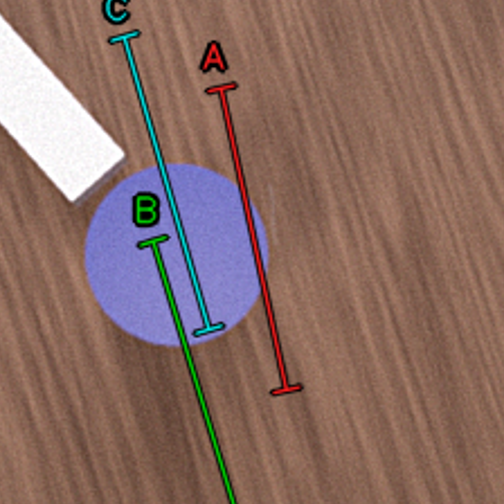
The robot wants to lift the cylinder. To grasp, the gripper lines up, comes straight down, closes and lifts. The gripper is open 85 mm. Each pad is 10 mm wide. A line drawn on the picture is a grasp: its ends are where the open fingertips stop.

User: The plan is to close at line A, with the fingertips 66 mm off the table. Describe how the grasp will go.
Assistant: It slips out as the fingers close.
